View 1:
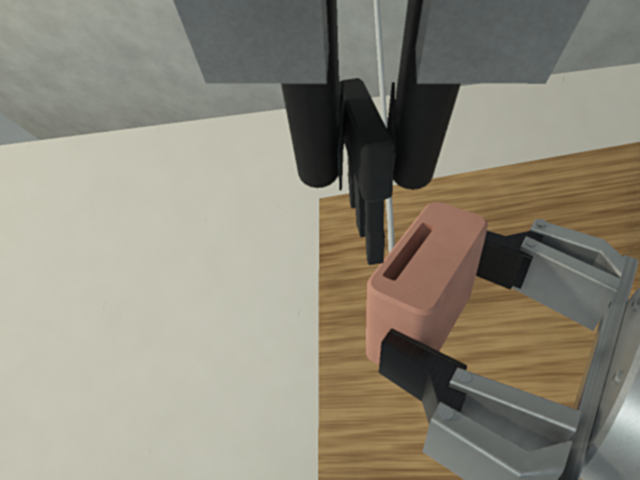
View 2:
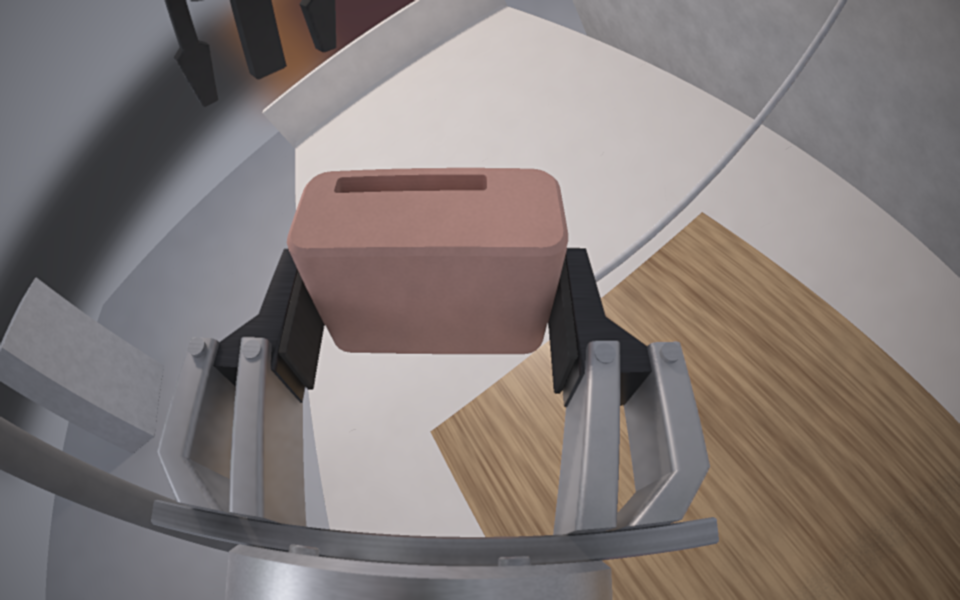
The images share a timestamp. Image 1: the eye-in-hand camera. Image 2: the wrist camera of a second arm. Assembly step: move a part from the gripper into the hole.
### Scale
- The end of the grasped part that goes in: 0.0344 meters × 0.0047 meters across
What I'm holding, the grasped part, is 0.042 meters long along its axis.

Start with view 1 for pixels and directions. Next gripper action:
Roll the part 42 deg clockwise, as seen from its back end. Shift the part 16 mm right and 23 mm away from the camera. Then slide it straight in.

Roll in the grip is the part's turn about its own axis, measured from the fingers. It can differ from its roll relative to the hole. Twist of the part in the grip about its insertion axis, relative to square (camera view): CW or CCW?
CCW

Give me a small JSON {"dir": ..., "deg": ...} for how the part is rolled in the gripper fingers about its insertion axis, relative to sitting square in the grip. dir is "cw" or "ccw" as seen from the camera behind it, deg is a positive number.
{"dir": "ccw", "deg": 12}
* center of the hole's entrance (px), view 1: [409, 249]
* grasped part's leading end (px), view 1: [365, 230]
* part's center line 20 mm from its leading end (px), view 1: [364, 178]
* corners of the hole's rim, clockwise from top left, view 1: [422, 221], [435, 226], [395, 281], [381, 275]
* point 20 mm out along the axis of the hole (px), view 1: [413, 210]
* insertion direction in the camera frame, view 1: [0.06, 0.73, 0.68]
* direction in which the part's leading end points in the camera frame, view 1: [0.08, 0.74, 0.67]
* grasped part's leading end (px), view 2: [268, 71]
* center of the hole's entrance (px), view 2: [409, 182]
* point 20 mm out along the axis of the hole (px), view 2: [400, 109]
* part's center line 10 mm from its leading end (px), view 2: [257, 29]
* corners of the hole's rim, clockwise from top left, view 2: [337, 177], [486, 174], [487, 190], [333, 193]
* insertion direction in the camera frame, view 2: [0.00, 0.57, 0.82]
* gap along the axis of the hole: 29 mm
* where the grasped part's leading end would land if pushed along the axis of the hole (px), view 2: [301, 175]
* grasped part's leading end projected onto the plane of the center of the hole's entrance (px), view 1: [364, 291]
